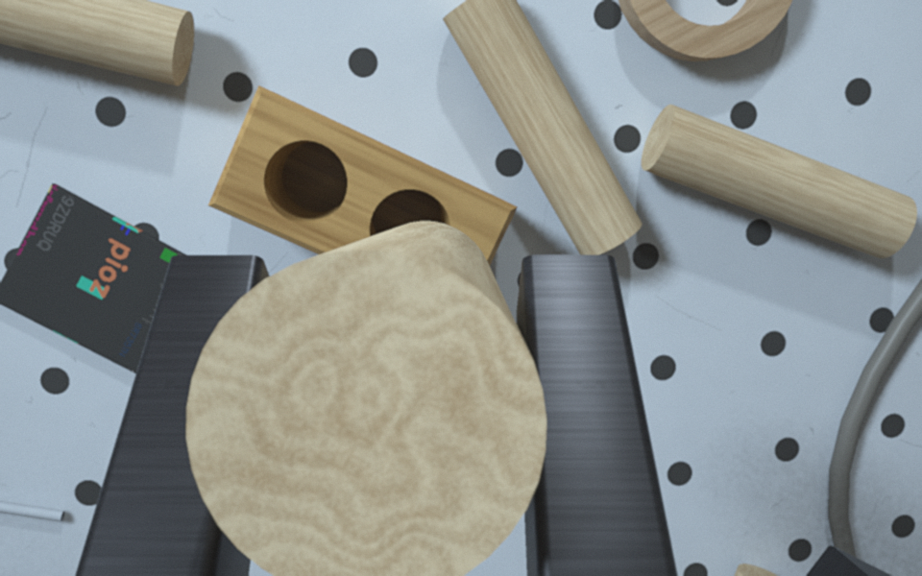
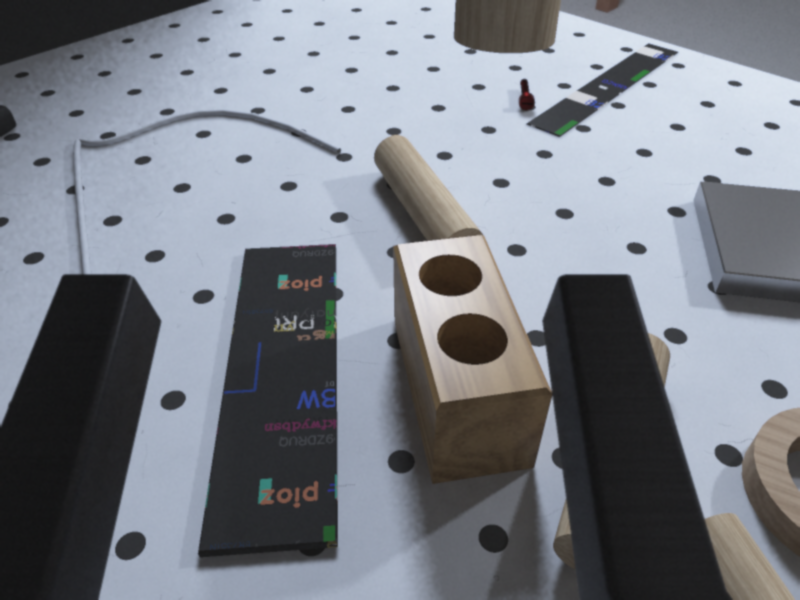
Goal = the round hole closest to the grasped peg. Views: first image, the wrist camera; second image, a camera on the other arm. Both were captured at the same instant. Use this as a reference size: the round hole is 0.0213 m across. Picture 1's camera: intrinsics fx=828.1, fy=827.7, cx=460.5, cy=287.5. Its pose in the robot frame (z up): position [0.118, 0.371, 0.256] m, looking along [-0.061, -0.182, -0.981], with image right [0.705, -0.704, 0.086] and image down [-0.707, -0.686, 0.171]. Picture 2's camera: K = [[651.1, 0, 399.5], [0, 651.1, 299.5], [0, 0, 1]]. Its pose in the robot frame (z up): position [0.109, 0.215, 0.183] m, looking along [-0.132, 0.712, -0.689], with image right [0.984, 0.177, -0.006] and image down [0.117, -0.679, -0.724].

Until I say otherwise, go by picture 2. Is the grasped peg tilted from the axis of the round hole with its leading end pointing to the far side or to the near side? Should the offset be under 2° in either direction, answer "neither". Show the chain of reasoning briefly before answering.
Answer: If it were straight, the grasped peg would be seen about 68° from end-on
It's seen about 75° from end-on
Its rear end leans 75 - 68 = 7° to the far side, so its leading end points to the near side
So: Near side
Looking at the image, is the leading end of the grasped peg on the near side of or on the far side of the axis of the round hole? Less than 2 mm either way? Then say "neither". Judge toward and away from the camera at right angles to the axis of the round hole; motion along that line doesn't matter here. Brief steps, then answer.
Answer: Leading end at (503, 38), round hole at (472, 338)
Gap along the axis ≈ 90.2 mm
Pushed straight in, it lands at (472, 337)
Its miss has a component of 0.1 px to the far side
Scale that way ≈ 2.41 px/mm
Offset = 0.1 / 2.41 = 0.0 mm
So: neither
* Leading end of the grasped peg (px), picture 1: (425, 288)
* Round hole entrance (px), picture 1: (410, 229)
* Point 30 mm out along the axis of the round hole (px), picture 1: (413, 243)
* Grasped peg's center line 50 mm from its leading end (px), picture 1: (403, 341)
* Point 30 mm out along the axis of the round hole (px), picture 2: (480, 261)
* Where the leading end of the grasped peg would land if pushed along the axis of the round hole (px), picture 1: (410, 229)
